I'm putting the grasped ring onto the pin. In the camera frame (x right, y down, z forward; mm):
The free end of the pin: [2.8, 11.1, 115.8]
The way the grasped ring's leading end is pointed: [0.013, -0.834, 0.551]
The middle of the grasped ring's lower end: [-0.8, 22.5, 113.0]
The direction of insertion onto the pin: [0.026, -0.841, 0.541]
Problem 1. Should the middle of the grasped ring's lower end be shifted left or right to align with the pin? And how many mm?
Right, 3.3 mm
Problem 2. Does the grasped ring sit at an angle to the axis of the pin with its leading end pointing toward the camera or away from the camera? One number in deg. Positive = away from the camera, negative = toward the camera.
+1
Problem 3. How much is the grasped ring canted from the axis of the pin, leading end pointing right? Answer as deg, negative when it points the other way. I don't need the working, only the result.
-1
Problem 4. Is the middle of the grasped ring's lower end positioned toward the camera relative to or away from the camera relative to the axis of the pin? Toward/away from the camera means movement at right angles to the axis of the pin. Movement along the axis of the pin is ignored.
Away
